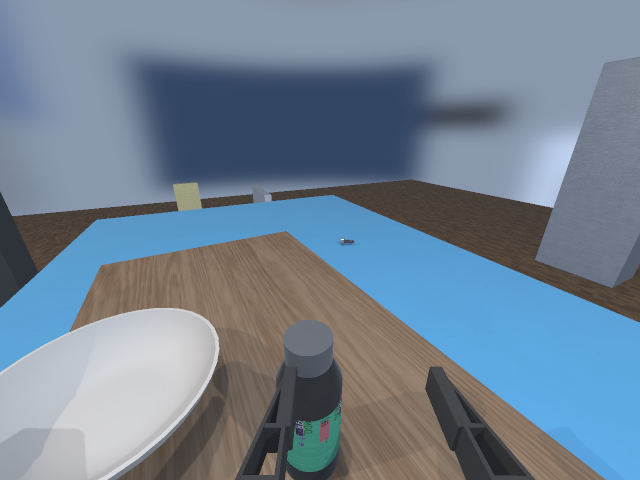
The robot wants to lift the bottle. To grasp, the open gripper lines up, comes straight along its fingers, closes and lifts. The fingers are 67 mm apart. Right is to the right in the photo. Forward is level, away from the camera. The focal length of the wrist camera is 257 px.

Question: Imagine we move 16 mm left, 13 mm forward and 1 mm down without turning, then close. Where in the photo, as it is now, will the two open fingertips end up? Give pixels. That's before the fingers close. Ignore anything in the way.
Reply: (270, 358) and (388, 358)

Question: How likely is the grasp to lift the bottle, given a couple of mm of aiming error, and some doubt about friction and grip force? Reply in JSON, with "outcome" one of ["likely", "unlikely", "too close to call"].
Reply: {"outcome": "too close to call"}

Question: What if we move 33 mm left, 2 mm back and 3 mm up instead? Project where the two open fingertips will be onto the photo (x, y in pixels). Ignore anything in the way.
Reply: (232, 376) and (364, 376)

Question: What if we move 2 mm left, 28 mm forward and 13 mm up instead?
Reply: (297, 321) and (409, 321)

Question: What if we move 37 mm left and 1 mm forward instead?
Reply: (227, 376) and (355, 376)
